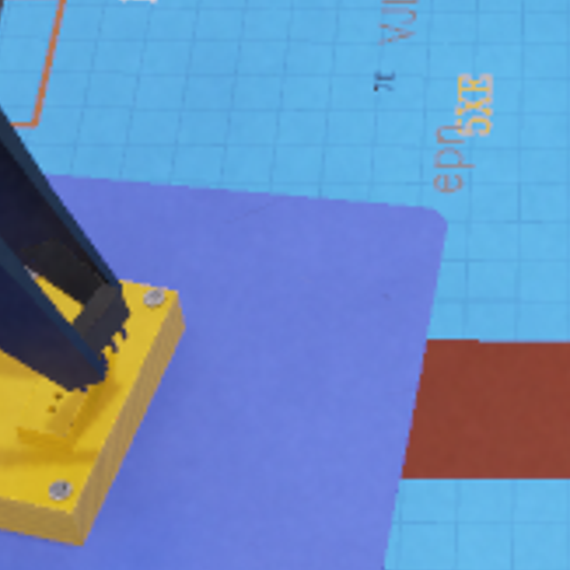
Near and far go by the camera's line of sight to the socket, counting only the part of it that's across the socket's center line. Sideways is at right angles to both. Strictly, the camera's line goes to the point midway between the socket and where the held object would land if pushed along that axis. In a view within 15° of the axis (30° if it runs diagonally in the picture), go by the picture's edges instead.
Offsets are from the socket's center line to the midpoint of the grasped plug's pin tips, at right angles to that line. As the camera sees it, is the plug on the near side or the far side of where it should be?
the near side
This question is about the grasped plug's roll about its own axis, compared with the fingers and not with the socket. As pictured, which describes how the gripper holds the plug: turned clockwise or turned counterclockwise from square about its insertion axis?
It's held turned clockwise from square.
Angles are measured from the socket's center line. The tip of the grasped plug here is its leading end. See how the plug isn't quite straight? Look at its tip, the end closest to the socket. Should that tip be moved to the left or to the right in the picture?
Left
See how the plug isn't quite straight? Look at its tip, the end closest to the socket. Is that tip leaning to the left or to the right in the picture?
Right
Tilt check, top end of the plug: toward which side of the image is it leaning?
Left
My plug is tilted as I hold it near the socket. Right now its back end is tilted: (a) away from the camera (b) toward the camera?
b
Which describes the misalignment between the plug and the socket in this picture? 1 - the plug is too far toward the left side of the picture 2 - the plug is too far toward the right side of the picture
2
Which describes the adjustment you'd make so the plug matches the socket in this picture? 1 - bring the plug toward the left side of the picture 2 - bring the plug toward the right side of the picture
1
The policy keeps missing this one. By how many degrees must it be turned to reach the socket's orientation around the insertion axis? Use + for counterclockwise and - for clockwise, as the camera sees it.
15°
